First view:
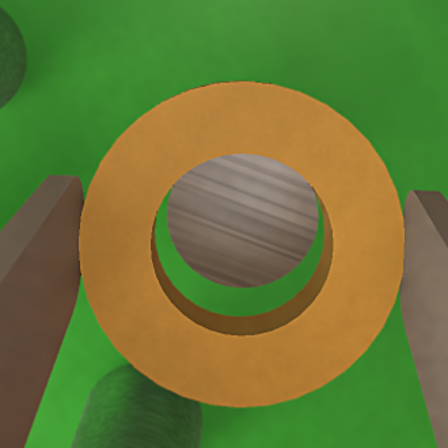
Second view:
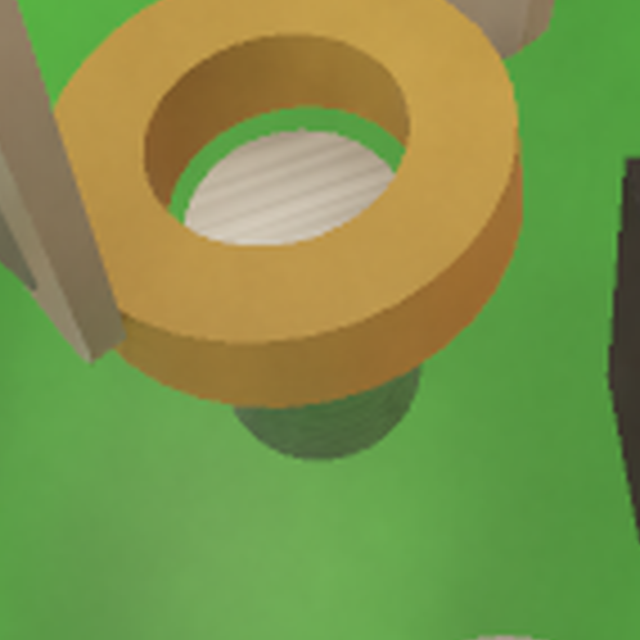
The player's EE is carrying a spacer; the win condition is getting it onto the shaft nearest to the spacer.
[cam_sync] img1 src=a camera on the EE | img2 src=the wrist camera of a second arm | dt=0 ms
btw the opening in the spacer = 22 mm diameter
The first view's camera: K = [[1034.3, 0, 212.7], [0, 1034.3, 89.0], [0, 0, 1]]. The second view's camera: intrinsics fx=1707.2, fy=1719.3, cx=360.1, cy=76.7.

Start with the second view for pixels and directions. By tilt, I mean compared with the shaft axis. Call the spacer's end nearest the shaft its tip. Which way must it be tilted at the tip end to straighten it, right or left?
left

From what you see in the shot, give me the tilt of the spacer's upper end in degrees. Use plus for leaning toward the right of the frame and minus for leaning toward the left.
-2°

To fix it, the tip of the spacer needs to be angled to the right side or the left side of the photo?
It needs to be angled to the left side.

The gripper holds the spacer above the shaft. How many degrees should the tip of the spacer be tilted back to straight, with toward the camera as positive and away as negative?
-9°

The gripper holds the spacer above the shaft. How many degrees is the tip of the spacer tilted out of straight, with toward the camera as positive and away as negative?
+9°

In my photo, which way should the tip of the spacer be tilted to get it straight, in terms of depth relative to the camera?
Away from the camera
